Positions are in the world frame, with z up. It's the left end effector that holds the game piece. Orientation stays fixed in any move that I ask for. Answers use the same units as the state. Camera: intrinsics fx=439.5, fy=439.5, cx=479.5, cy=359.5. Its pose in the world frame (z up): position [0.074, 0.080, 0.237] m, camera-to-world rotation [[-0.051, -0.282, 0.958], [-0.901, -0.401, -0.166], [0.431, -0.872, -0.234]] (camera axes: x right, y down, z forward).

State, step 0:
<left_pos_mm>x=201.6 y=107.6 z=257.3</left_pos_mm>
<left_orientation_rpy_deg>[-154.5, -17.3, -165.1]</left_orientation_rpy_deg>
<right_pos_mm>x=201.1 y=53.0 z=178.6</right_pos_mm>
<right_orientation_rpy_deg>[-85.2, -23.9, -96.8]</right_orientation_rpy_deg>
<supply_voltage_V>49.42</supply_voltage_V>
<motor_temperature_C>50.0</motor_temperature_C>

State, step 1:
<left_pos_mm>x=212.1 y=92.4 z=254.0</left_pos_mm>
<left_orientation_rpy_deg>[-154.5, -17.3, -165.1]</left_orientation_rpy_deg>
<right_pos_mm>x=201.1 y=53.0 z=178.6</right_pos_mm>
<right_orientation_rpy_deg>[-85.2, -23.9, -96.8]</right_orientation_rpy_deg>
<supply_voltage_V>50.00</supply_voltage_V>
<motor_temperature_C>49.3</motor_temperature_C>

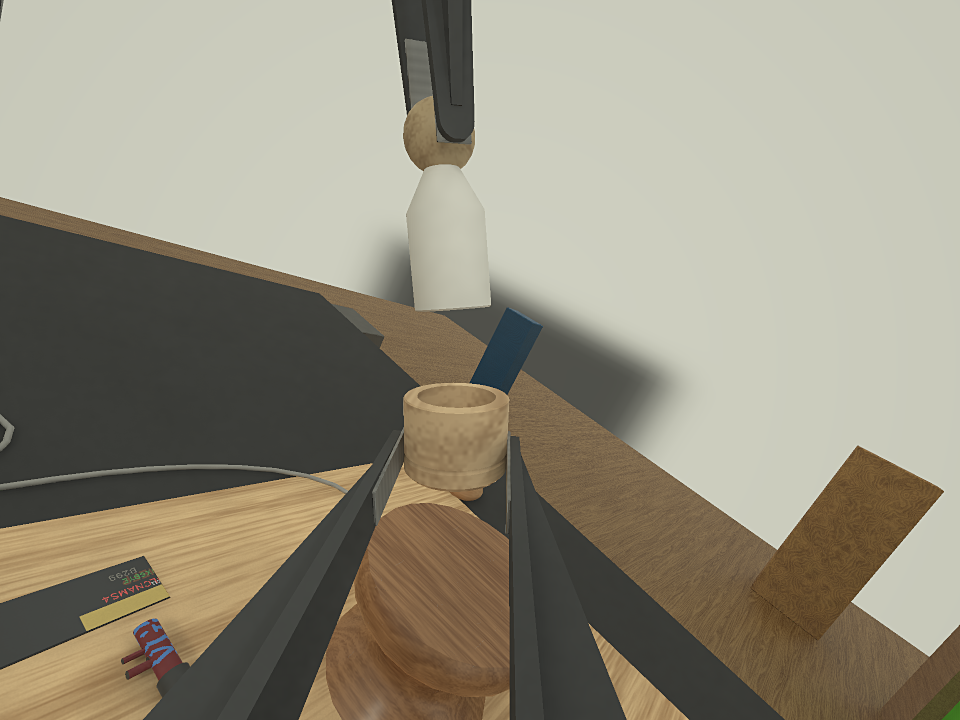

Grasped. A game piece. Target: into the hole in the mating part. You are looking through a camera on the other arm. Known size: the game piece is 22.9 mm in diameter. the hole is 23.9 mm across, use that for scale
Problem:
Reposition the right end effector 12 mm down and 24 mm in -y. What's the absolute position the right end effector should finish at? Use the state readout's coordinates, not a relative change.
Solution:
x=201.1 y=29.0 z=166.6
